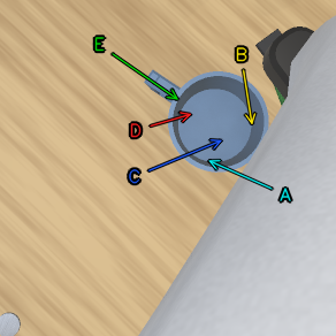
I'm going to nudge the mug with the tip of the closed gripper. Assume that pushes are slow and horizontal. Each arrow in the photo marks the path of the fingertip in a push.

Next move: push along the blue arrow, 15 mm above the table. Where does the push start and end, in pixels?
From (148, 170) to (220, 140)

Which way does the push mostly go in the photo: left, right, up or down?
right

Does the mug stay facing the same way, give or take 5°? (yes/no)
no
